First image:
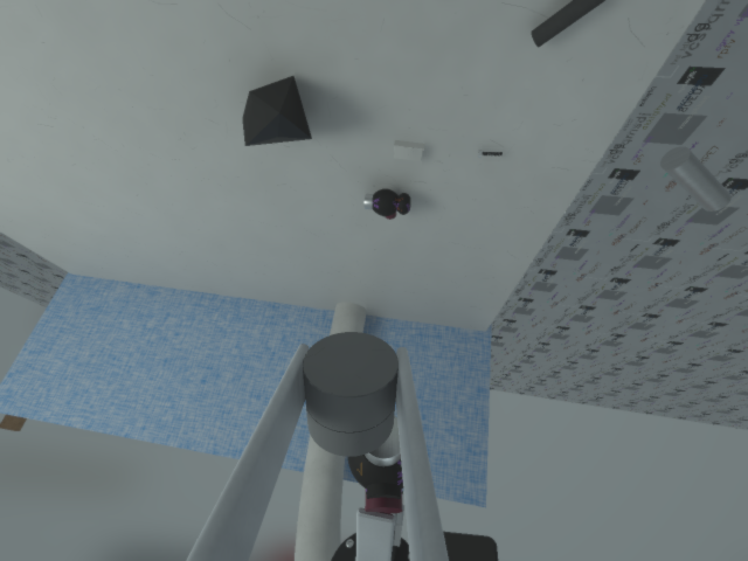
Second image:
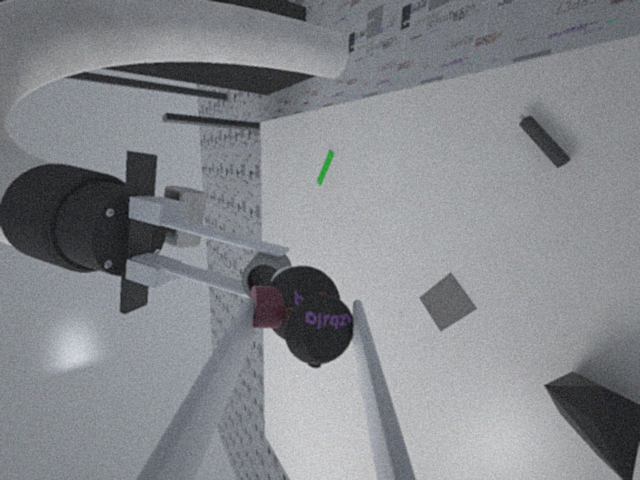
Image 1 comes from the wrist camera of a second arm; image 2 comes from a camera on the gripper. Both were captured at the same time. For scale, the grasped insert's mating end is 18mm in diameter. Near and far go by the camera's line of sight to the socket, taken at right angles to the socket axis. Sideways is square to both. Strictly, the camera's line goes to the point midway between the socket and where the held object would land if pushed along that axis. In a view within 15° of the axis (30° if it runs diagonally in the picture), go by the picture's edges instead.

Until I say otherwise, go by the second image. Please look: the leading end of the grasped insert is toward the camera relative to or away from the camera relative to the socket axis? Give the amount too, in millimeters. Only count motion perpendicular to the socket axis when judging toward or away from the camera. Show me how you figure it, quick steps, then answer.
The second image: tip at (288, 283), socket at (264, 281)
The first image: tip at (383, 434), socket at (351, 418)
Let g be the gap along the axis, d the offset away from the second image's camera, and s the offset to the right in the second image
s ≈ 11.8 mm
In the second image it looks -4.2 mm out along the axis: 0.38 g + 0.92 d - 0.08 s = -4.2
In the first image it looks 6.2 mm out along the axis: 0.64 g + 0.11 d - 0.76 s = 6.2
Solving: g = 26.2 mm, d = -14.3 mm
Final answer: Toward, 14.3 mm
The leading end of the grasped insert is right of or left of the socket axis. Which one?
Right
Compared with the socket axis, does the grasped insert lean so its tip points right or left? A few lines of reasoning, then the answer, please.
Tip at (288, 283)
50 mm back along its center line: (325, 336)
If it were straight, that would be at (272, 338)
The difference has a component of 48.9 px right
At about 3.03 px/mm, that's 48.9 / 3.03 = 16.1 mm
Its back end leans asin(16.1 / 50) = 19° that way, so its tip points left
Final answer: Left
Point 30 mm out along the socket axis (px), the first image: (351, 475)
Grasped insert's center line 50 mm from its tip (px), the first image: (383, 468)
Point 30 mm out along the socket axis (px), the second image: (253, 303)
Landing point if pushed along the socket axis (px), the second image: (293, 267)
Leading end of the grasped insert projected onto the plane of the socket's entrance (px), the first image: (387, 385)
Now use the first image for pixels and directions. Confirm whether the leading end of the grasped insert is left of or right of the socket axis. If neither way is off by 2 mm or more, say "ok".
Right
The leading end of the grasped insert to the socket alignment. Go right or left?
Left
